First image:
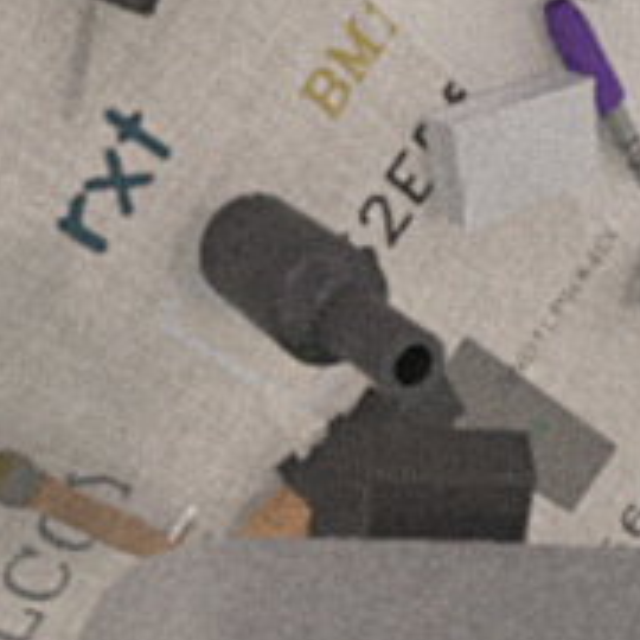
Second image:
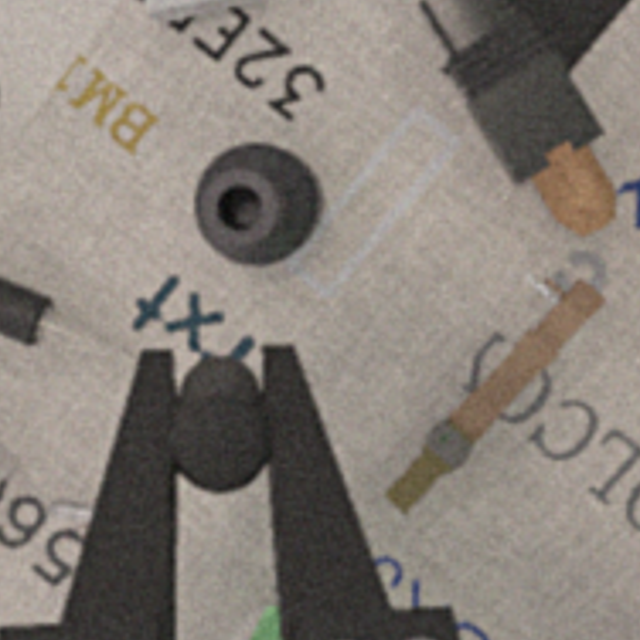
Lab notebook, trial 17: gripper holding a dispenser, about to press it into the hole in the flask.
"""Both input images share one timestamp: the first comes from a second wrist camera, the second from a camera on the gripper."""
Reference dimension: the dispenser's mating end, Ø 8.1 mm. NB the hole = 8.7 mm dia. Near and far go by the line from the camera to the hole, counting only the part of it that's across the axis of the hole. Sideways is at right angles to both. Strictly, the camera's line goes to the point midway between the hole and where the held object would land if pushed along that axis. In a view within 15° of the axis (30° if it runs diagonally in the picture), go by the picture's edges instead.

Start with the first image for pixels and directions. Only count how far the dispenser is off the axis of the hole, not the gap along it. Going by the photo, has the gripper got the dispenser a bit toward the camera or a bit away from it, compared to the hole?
A bit toward the camera, 24 mm.

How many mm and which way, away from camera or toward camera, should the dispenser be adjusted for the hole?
24 mm away from the camera.

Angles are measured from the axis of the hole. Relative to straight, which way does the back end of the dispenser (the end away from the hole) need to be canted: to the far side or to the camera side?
Camera side

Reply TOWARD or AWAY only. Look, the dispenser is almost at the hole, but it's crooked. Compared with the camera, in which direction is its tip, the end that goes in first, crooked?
TOWARD

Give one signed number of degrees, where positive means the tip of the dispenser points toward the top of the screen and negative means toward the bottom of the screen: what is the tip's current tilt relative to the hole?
4.8

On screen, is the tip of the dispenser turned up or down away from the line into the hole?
up

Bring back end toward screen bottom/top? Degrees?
Toward screen top, 4.8°

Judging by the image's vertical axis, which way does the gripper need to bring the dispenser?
Up
